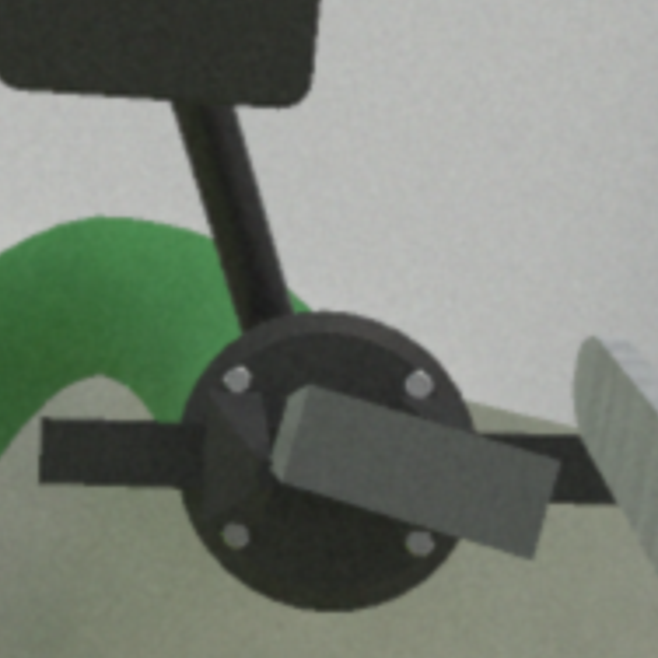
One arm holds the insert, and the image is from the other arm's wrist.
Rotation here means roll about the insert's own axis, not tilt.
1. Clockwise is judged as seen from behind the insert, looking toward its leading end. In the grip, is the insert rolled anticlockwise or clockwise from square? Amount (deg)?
16° anticlockwise
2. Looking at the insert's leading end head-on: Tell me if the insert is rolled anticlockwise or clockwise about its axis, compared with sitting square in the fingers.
Clockwise
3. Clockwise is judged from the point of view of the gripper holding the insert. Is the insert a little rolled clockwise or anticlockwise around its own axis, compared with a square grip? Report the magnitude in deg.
16° anticlockwise
